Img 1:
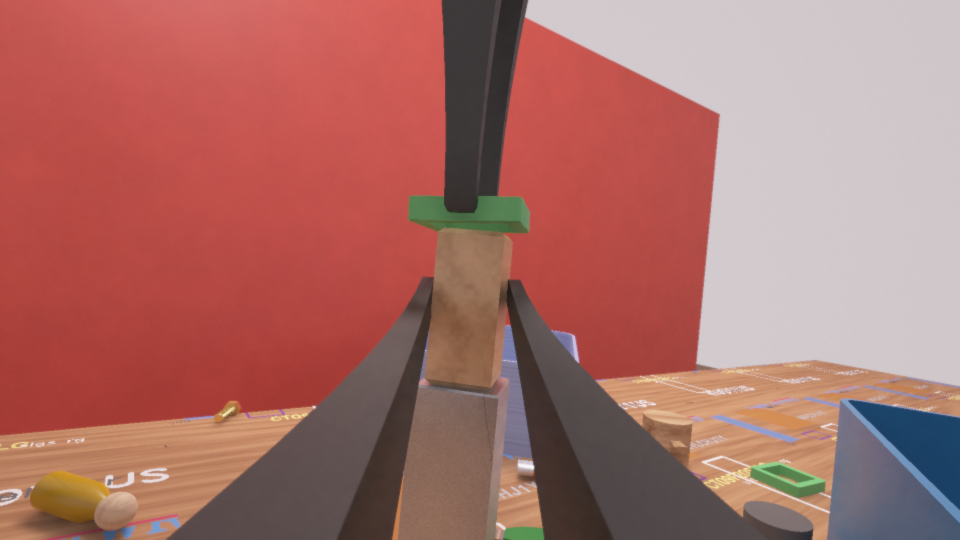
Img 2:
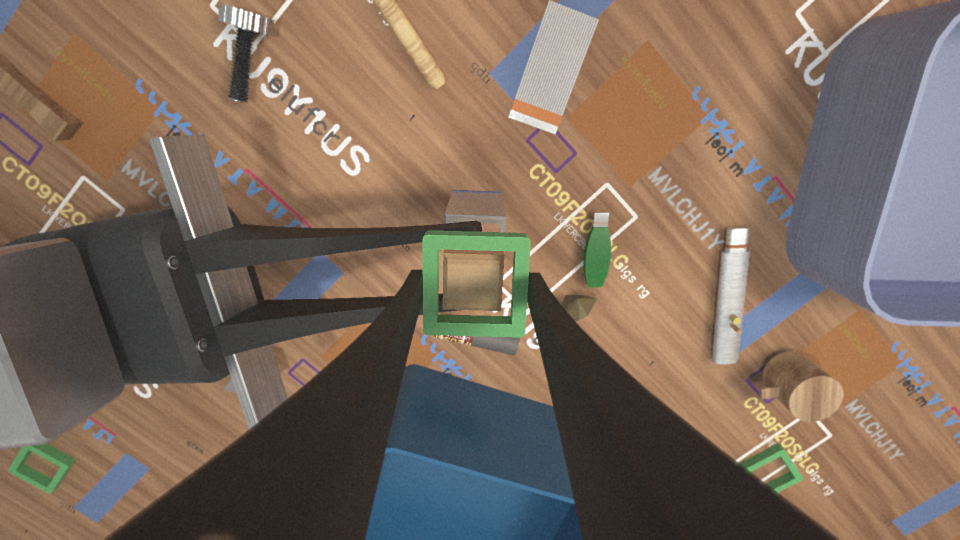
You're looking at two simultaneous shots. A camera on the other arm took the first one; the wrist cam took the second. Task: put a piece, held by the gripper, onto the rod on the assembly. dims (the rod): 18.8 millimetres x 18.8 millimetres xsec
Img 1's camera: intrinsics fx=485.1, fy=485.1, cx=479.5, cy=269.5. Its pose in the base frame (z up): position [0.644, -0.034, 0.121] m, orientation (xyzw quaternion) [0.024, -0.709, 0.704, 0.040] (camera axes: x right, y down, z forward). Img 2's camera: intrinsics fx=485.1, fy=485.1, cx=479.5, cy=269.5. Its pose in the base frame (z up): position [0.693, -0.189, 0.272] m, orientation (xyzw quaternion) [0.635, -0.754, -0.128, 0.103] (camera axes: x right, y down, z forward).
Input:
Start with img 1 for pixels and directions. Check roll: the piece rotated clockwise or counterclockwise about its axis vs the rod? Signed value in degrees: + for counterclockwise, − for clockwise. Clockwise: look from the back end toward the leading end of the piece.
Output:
0
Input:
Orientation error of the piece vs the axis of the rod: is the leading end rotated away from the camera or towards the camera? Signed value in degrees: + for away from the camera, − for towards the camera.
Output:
-1
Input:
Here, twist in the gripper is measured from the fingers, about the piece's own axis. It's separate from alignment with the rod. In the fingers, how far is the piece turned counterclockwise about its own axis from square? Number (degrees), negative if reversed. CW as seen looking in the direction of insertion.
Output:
0
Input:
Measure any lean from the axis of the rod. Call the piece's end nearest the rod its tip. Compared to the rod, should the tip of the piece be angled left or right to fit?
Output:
Left.
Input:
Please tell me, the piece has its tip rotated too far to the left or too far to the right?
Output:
Too far to the right.
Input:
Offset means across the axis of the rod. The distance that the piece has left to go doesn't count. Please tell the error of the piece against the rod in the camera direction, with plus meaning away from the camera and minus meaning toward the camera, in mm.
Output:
+1.1 mm
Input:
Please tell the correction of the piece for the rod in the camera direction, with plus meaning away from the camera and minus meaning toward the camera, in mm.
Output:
-1.1 mm
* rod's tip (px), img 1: (477, 232)
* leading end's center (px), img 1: (473, 227)
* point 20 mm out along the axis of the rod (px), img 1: (484, 164)
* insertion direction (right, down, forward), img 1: [-0.09, 1.00, 0.00]
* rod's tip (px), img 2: (472, 284)
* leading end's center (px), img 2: (475, 280)
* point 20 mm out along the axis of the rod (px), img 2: (471, 310)
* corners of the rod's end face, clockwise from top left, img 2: (447, 258), (499, 260), (497, 308), (446, 307)
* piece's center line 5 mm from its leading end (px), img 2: (475, 285)
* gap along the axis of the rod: 1.4 mm
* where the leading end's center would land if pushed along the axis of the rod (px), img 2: (475, 279)
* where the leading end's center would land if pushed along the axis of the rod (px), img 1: (472, 232)
